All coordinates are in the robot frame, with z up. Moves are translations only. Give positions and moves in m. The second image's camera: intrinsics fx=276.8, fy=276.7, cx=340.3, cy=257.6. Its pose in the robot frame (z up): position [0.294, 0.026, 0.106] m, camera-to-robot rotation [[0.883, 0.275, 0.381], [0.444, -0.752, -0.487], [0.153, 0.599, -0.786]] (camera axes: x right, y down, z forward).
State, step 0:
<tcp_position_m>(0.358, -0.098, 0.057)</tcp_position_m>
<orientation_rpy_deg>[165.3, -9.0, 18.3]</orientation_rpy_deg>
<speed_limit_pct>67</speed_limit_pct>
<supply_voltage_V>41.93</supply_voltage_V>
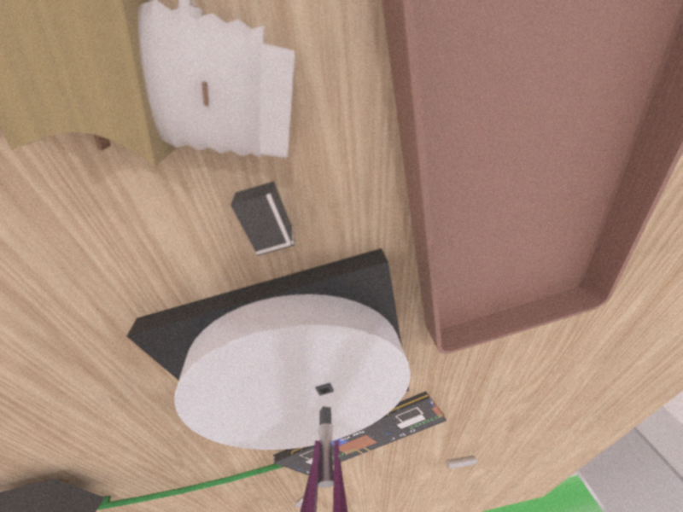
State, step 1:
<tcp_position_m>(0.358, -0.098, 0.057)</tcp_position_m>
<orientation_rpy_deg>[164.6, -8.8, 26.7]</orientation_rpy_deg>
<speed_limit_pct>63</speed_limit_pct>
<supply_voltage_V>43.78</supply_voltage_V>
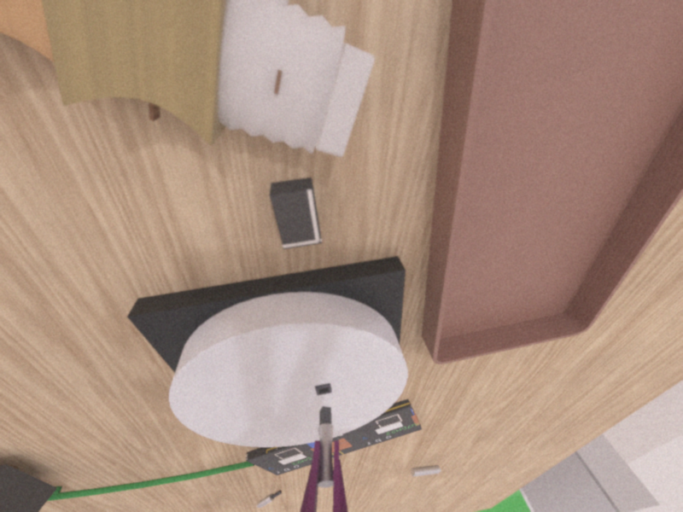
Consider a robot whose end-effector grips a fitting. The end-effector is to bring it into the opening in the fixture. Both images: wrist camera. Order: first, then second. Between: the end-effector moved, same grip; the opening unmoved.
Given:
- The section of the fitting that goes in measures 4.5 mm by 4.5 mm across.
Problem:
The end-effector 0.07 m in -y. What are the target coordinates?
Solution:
(0.358, -0.168, 0.057)
